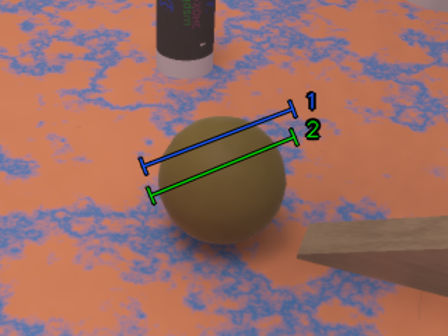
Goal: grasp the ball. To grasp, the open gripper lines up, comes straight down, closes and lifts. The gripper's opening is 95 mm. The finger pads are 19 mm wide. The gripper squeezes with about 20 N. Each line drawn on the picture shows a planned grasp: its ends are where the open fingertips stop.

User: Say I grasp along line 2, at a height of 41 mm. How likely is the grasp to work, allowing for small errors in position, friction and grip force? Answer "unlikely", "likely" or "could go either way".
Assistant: likely
